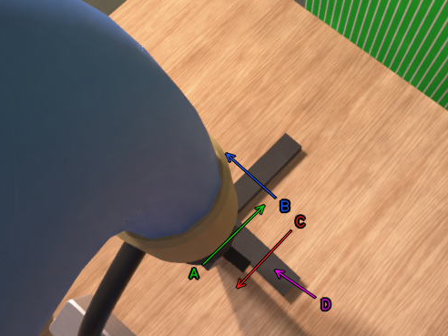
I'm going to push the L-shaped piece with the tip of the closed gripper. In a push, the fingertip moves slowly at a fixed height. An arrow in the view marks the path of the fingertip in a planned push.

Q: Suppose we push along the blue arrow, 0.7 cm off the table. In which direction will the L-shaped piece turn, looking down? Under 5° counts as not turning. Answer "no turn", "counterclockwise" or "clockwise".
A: counterclockwise
